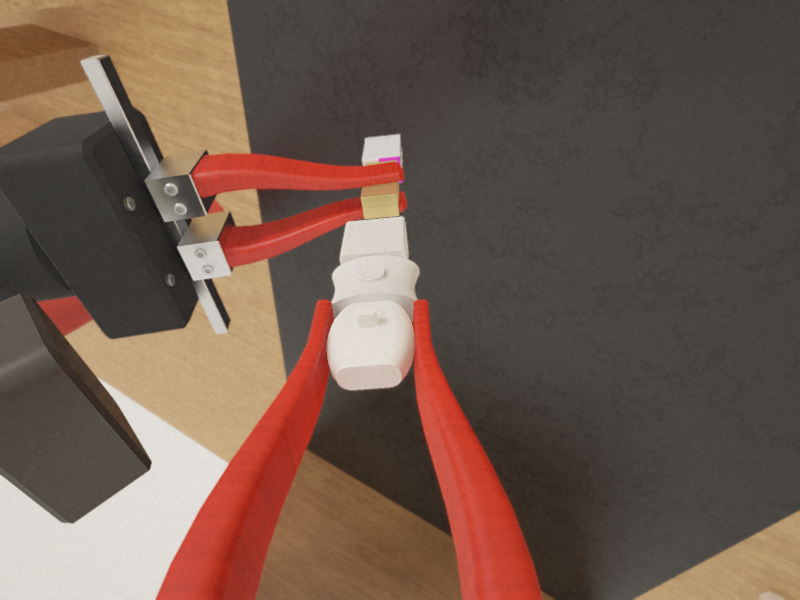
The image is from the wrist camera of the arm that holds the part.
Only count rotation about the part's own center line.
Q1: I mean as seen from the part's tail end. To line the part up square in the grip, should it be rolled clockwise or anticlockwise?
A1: clockwise
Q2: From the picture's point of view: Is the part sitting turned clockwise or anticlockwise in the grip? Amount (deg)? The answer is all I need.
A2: 6° anticlockwise
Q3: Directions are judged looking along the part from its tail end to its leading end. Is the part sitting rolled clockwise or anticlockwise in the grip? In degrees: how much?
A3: 6° anticlockwise
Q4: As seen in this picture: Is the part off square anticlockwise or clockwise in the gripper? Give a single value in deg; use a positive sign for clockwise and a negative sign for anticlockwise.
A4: -6
